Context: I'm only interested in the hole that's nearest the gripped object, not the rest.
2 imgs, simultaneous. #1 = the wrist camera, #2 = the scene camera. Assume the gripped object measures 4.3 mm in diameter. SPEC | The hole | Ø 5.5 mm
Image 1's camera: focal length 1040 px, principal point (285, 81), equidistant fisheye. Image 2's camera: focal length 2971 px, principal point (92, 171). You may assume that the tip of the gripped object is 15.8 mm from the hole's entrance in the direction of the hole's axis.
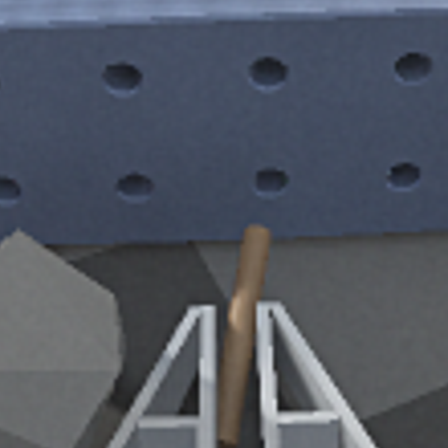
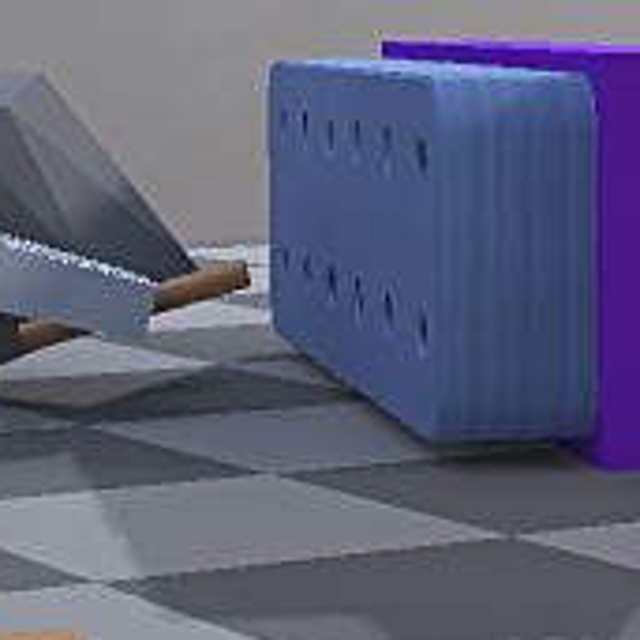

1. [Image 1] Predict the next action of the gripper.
Tilt the gripped object's rear end 11.2° right and 16.3° towards the camera, pivoting on its tip. Shift the gripped object 2 mm right and 4 mm away from the camera. Then slide it straight in.
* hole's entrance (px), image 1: (270, 183)
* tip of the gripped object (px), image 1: (257, 232)
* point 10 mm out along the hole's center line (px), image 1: (272, 225)
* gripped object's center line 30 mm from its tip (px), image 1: (226, 416)
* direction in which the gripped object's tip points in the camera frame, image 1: [0.13, -0.79, 0.60]
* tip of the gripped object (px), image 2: (247, 272)
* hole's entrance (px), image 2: (358, 300)
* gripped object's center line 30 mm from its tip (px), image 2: (50, 330)
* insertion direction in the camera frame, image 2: [1.00, -0.02, 0.09]
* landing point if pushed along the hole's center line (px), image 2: (355, 270)
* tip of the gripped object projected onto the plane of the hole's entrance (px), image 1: (254, 165)
